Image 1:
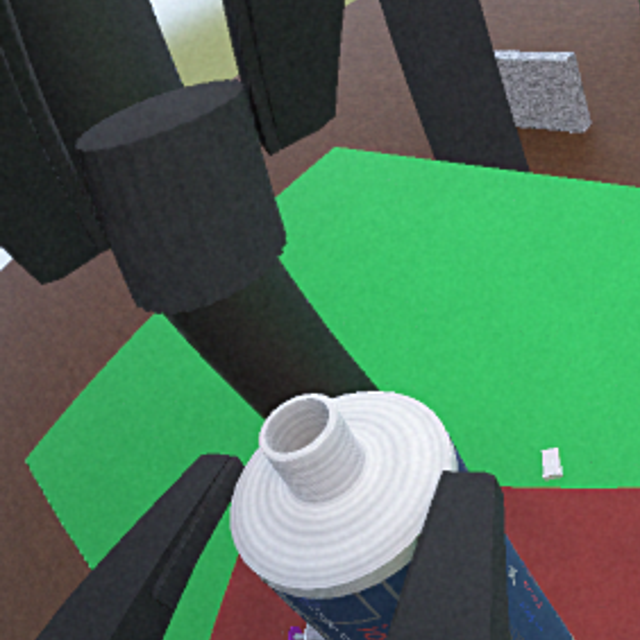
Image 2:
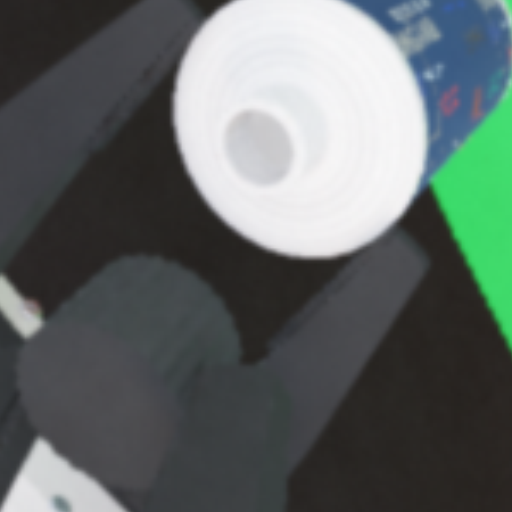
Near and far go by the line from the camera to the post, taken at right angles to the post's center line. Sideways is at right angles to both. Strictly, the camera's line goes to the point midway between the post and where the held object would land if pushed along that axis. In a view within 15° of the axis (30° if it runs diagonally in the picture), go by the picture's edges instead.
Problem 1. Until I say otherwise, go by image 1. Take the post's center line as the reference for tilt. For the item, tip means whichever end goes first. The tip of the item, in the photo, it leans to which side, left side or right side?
left

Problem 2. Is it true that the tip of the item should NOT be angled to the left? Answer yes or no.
yes

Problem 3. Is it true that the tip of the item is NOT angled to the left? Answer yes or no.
no

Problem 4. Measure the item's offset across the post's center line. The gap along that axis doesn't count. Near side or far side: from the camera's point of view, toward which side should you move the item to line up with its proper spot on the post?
Far side

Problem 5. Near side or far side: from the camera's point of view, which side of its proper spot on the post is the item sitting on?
Near side
